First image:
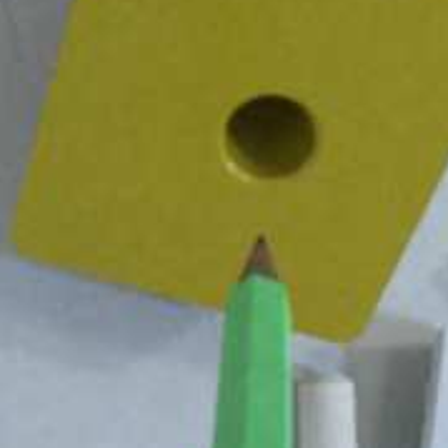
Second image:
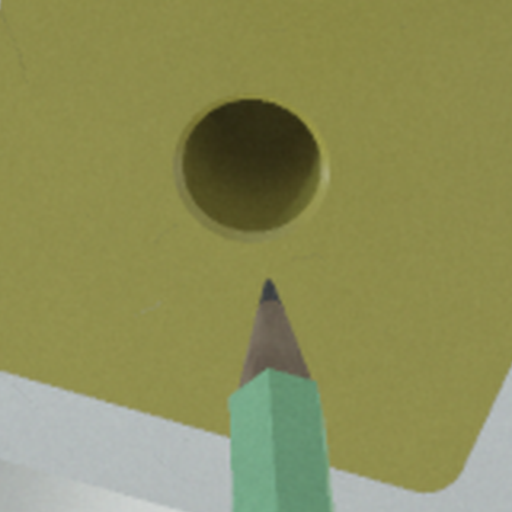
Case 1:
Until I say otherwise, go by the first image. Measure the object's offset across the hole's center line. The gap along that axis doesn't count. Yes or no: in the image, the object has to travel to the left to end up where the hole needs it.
No
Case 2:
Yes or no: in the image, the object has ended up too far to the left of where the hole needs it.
Yes
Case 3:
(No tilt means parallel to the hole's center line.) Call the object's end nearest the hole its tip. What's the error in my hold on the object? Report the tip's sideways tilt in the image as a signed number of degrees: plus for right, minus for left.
2°
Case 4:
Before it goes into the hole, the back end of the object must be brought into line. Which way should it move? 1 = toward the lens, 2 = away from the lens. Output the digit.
2
